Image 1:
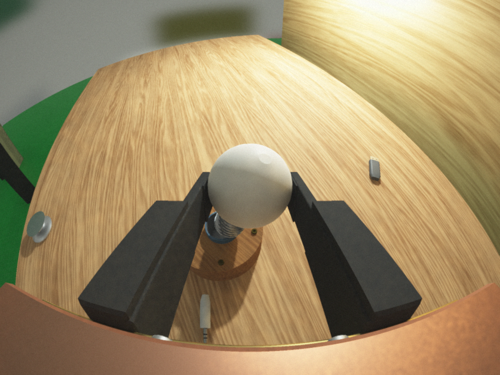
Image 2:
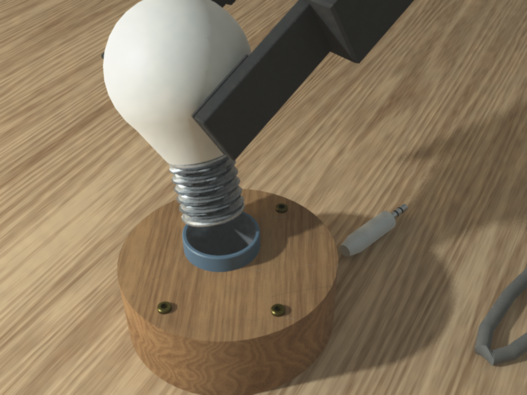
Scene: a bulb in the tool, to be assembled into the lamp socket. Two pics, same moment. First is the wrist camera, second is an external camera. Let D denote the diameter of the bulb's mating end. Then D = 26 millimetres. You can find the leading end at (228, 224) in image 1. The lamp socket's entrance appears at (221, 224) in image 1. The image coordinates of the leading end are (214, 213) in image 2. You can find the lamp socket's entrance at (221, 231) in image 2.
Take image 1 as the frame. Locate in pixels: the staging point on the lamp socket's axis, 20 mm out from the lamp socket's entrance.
(218, 212)
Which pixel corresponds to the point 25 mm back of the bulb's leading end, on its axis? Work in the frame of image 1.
(236, 210)
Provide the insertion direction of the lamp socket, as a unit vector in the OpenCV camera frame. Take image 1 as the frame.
[0.00, 0.62, 0.78]
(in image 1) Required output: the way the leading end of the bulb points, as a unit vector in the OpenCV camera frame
[-0.31, 0.56, 0.77]
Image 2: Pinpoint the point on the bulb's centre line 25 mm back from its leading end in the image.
(199, 154)
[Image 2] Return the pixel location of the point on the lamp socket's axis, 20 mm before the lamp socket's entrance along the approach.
(218, 190)
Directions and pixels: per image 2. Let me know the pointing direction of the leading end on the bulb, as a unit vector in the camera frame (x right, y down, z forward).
[0.19, 0.91, 0.38]
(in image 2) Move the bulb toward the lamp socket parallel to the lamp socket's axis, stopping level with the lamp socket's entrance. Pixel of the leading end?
(214, 221)
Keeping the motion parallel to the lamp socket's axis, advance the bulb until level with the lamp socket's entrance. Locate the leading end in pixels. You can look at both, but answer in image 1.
(228, 226)
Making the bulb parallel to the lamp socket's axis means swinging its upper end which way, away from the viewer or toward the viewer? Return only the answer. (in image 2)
toward
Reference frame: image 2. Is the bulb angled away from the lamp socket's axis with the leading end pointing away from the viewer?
no
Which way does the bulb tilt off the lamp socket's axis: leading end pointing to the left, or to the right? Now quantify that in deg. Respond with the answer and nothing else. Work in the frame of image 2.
8° right
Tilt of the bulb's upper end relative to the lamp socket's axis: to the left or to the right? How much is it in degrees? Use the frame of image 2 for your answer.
8° left
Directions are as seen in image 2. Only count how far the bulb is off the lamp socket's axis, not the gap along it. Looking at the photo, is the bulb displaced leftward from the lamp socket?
Yes
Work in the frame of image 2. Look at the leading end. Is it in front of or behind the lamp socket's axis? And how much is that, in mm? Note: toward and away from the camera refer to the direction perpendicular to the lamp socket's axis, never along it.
6.5 mm behind
